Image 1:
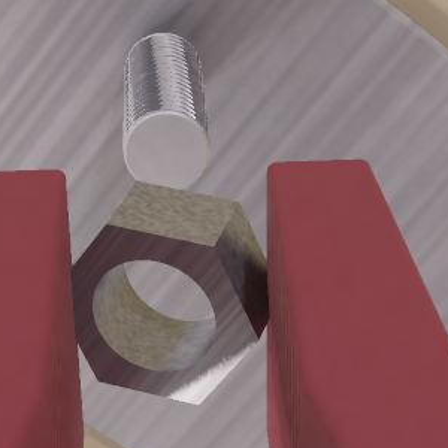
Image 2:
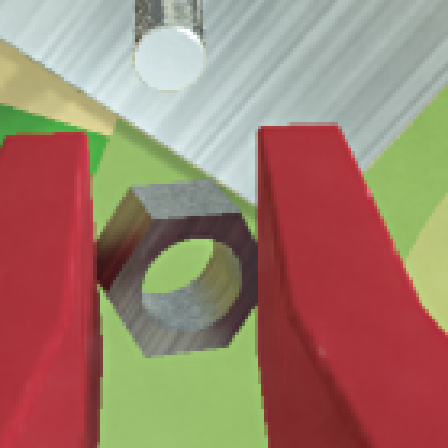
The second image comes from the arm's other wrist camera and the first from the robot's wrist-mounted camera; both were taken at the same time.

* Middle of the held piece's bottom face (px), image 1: (182, 268)
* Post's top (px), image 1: (166, 152)
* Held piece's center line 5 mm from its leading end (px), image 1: (161, 303)
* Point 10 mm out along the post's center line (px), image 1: (168, 196)
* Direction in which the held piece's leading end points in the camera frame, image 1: [0.28, -0.53, 0.80]
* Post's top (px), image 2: (169, 60)
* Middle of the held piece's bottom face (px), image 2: (166, 249)
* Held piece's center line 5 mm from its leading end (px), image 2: (185, 275)
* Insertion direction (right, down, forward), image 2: [-0.03, -0.57, 0.82]
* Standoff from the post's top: 31.3 mm
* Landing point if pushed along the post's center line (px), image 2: (163, 89)
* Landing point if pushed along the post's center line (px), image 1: (173, 116)
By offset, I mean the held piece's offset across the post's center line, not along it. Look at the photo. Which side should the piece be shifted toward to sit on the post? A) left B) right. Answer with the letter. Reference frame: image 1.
A
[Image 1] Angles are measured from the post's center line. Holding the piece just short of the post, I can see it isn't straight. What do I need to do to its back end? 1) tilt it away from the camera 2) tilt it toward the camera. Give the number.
2
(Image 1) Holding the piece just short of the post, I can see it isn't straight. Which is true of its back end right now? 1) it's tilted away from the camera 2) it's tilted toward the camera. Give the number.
1
